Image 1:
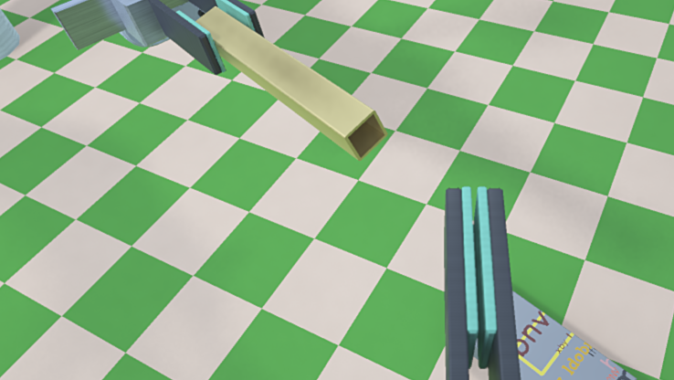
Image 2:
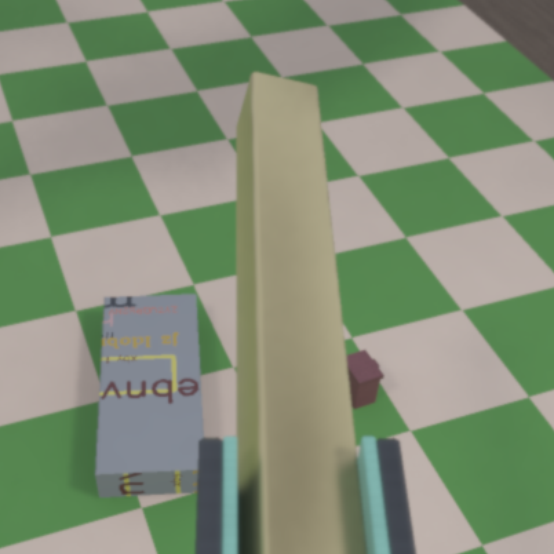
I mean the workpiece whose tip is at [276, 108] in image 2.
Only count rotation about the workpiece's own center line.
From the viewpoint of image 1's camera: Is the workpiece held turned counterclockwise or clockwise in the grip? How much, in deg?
Counterclockwise, 13°

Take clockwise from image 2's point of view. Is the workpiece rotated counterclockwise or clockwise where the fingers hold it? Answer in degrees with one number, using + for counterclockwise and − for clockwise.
-13

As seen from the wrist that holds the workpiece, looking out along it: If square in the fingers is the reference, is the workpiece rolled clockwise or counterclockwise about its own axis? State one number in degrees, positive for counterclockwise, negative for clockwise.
-13
